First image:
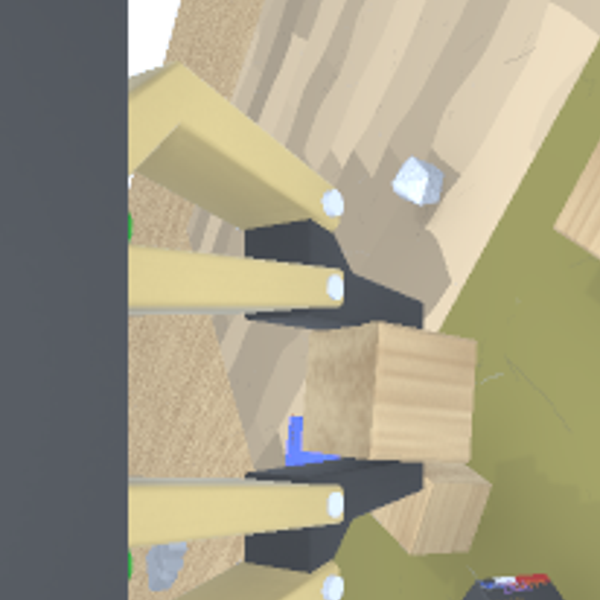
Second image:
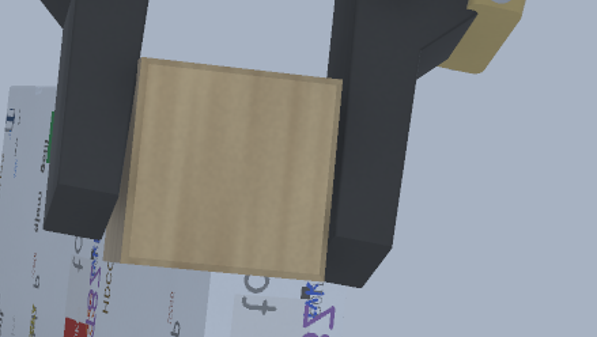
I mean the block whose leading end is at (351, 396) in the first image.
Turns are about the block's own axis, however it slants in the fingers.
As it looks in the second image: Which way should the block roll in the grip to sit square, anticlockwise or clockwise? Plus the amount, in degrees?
5 deg clockwise
